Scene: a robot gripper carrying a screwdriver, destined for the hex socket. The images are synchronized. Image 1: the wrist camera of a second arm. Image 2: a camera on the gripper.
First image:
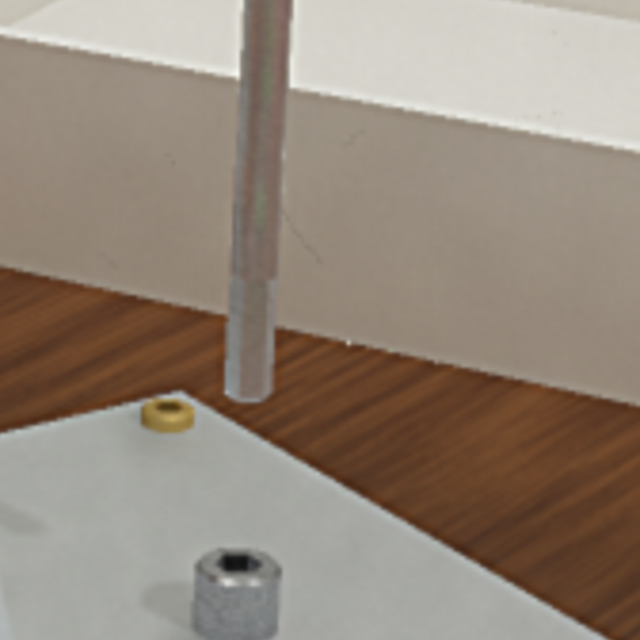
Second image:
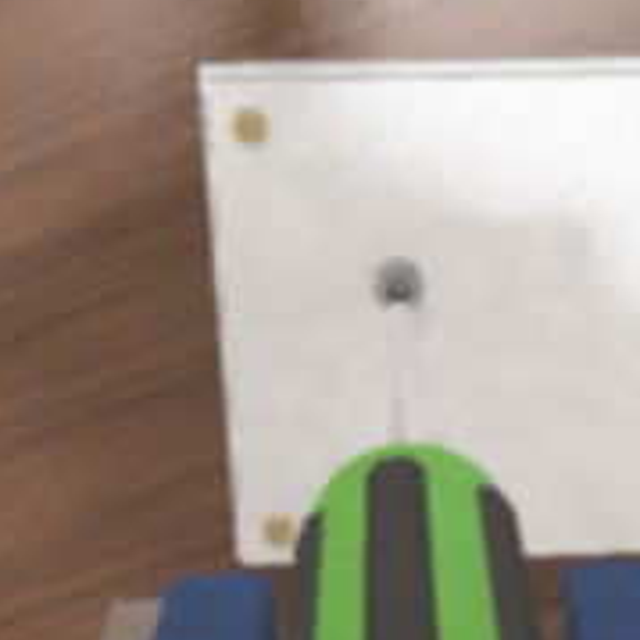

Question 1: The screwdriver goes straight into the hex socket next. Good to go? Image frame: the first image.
Yes. It's lined up and straight, so push it straight in.
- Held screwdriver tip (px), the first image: (247, 395)
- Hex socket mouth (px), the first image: (238, 563)
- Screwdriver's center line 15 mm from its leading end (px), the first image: (257, 210)
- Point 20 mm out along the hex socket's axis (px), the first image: (252, 324)
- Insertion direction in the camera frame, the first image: [0.00, 0.93, 0.36]
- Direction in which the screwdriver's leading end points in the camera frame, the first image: [0.00, 0.93, 0.37]
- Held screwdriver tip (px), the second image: (399, 314)
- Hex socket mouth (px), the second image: (398, 289)
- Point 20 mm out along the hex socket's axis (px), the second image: (400, 325)
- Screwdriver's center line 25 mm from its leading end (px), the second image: (402, 364)
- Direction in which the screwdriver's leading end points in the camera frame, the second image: [-0.08, -0.45, 0.89]
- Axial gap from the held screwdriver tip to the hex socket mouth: 14.1 mm
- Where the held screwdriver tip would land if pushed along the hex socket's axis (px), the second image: (398, 290)
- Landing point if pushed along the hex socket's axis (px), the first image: (238, 563)
